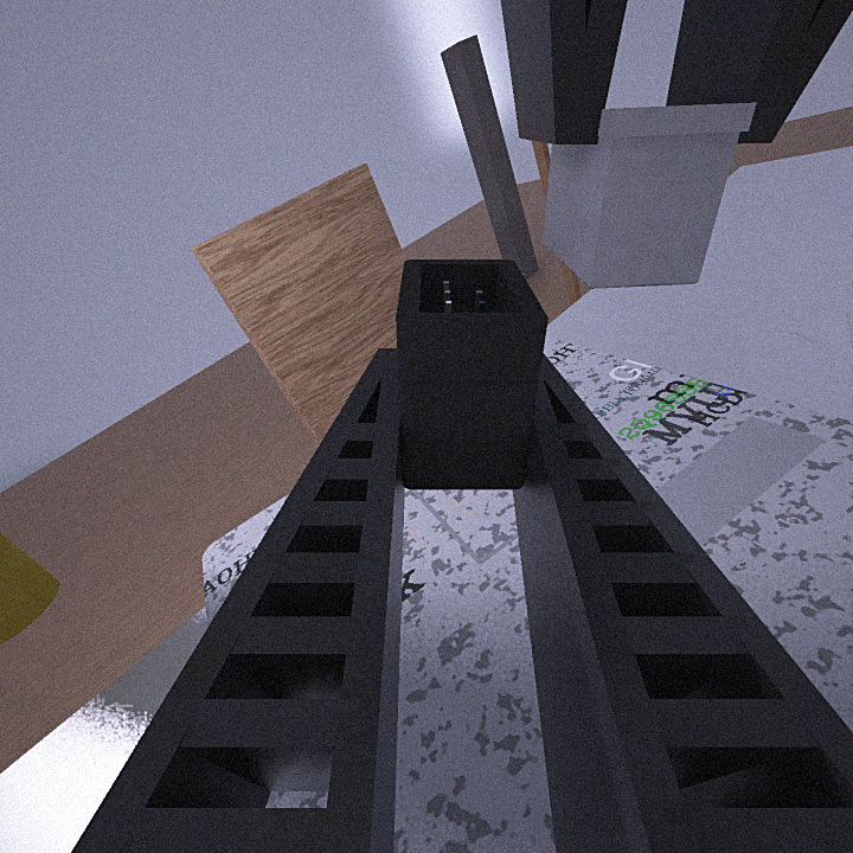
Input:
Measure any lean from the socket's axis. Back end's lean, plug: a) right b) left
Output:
b
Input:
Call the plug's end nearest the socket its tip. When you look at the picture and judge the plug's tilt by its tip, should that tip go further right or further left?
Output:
The tip should go further left.
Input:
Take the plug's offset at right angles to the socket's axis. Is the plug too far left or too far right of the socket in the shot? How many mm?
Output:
Right, 16.8 mm
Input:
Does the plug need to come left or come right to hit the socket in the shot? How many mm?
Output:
Left, 16.8 mm
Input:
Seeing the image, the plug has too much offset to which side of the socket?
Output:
The right
